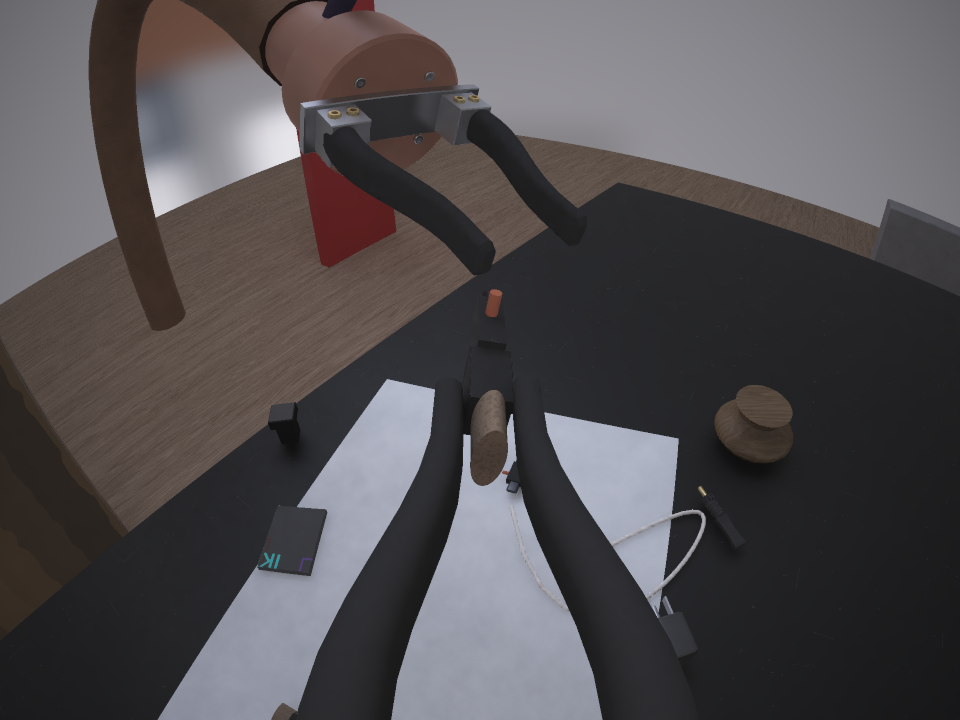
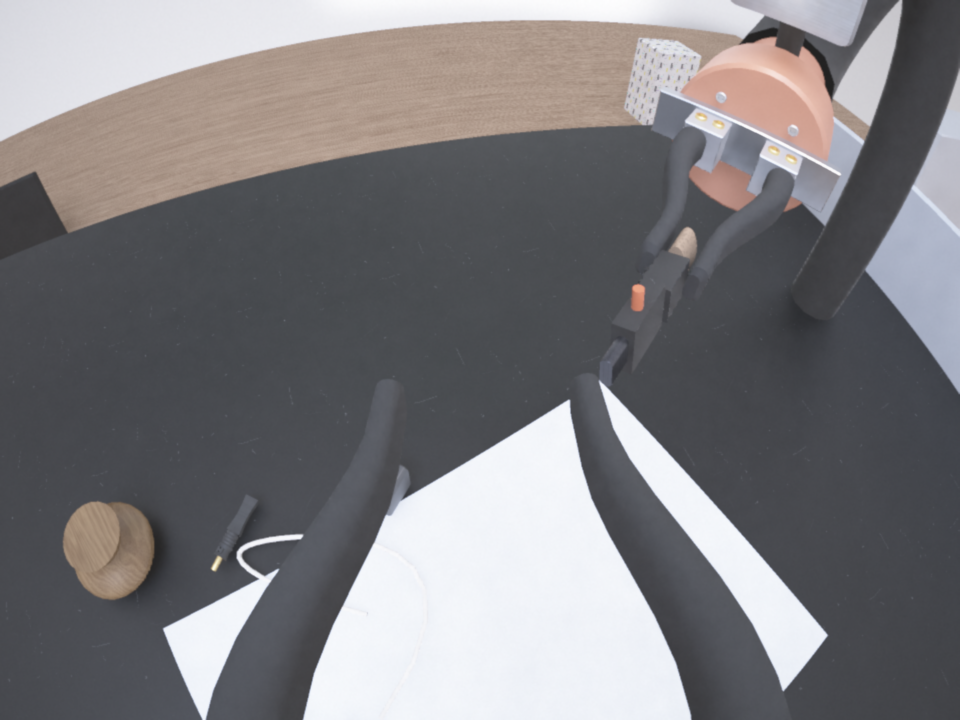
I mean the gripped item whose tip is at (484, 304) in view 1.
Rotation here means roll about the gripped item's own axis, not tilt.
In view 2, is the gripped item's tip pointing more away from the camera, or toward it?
Toward
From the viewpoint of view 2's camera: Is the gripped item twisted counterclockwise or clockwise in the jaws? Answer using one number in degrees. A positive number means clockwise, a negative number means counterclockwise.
-12
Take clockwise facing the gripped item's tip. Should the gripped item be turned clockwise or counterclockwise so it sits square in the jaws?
Clockwise
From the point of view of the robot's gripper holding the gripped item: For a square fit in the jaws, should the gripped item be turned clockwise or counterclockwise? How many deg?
Counterclockwise, 12°
